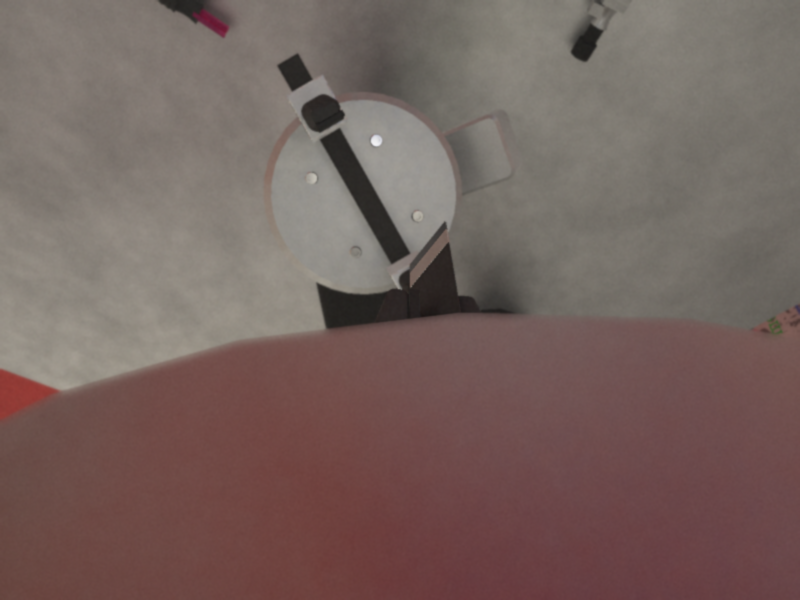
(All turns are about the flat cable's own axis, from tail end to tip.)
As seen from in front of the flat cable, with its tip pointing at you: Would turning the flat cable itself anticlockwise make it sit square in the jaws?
no
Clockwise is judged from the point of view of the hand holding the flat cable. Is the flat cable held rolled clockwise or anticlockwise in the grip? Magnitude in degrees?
clockwise, 29°
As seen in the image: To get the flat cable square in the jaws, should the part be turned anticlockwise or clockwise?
anticlockwise
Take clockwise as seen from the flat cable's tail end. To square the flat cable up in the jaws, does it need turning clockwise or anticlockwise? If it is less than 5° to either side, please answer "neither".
anticlockwise
